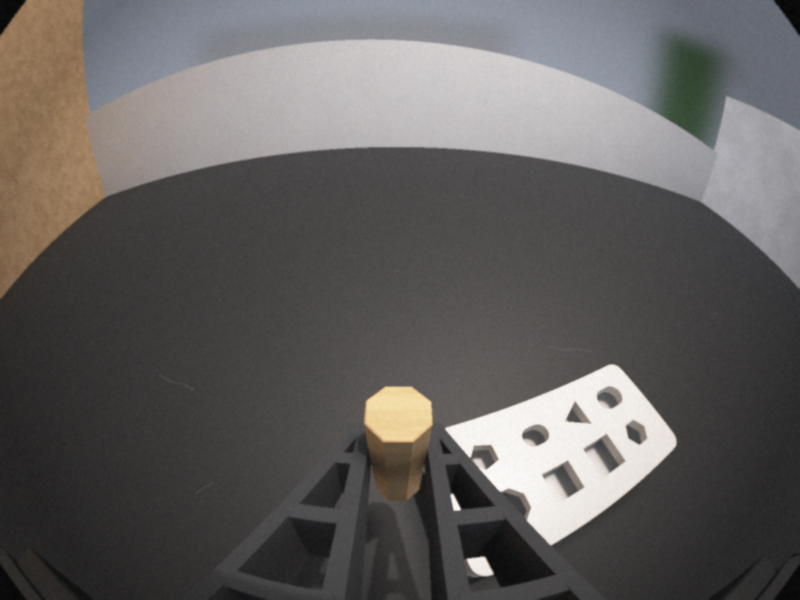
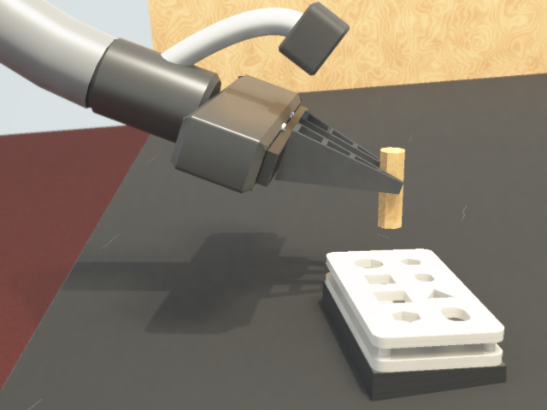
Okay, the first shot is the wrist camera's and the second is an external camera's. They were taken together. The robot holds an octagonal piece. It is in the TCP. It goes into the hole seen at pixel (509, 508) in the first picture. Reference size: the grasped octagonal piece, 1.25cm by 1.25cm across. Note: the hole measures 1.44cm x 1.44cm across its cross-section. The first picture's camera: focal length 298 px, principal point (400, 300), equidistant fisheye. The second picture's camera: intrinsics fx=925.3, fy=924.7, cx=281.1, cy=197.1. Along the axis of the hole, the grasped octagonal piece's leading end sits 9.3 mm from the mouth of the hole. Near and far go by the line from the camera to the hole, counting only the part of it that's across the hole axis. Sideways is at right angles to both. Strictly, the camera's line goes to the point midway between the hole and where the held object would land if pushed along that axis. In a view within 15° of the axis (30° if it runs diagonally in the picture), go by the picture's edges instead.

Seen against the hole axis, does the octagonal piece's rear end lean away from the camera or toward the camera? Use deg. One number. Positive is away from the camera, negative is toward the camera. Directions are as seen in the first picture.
0

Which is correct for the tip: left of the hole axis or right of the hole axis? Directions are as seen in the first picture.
Left

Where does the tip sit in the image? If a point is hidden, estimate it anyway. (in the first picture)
(397, 482)

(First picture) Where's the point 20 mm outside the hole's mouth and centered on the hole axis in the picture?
(532, 490)

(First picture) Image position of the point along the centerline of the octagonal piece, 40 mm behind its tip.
(398, 416)

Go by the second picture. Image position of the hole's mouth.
(368, 263)

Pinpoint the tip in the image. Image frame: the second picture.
(389, 225)

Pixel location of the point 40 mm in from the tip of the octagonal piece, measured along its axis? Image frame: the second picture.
(392, 152)

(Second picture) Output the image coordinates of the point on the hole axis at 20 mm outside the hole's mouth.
(369, 225)

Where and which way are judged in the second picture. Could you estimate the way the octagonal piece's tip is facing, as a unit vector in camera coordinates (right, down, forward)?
[-0.01, 0.97, 0.26]

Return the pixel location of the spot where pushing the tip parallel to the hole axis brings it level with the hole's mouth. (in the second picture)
(388, 242)

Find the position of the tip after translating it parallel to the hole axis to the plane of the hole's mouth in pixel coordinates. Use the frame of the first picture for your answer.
(397, 490)
